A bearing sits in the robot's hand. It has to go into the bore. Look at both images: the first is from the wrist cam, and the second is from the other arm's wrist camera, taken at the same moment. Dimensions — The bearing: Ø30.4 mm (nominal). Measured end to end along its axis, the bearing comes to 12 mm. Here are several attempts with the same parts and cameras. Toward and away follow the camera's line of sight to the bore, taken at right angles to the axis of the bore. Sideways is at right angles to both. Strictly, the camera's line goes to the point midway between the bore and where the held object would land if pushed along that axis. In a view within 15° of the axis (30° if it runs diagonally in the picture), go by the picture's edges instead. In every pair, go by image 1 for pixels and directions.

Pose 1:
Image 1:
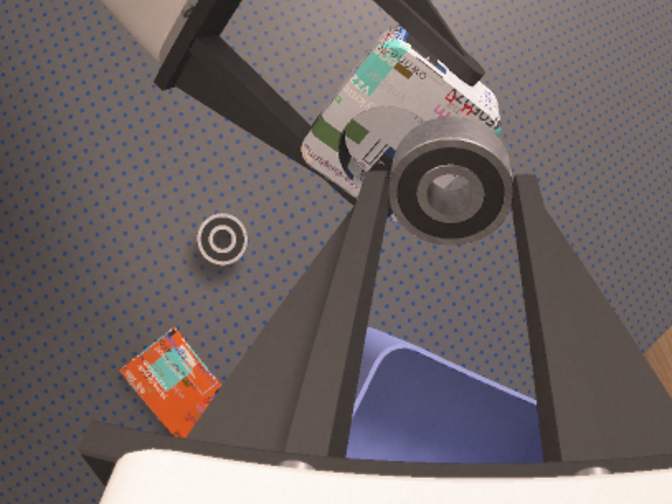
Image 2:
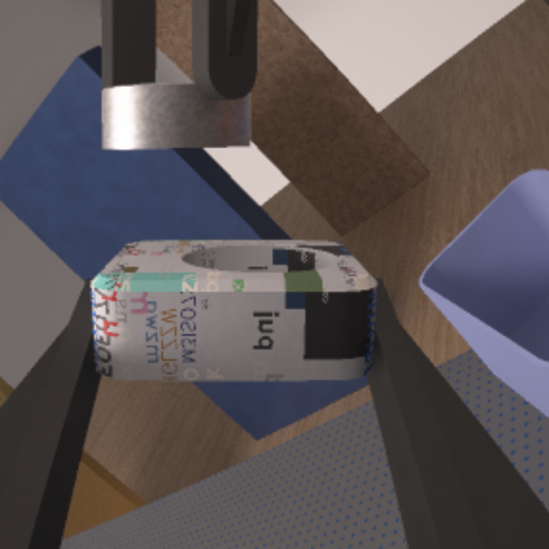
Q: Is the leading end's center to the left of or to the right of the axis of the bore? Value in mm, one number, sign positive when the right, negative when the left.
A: 17.7

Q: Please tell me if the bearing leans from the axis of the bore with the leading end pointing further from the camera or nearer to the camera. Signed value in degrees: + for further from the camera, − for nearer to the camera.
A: 0.0

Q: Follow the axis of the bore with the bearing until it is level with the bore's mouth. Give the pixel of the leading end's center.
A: (452, 134)

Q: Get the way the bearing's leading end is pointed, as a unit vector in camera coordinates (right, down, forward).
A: [0.01, -0.50, 0.86]

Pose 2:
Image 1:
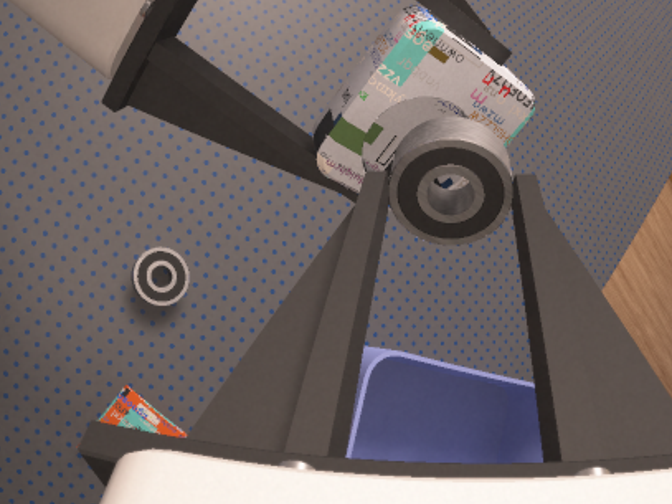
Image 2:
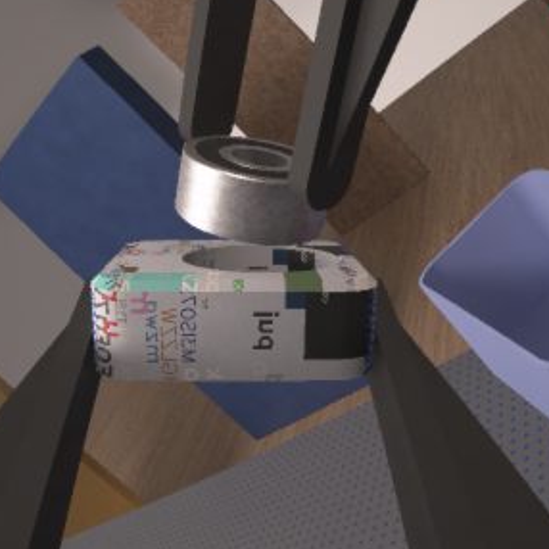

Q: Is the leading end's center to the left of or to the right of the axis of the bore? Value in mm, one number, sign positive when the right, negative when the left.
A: 4.9

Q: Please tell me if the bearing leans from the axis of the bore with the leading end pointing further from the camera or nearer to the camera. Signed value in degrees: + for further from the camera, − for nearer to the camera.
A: 8.4

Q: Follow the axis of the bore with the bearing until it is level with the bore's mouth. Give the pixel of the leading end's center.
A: (443, 156)

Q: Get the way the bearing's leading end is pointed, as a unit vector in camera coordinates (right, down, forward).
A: [0.01, -0.50, 0.86]
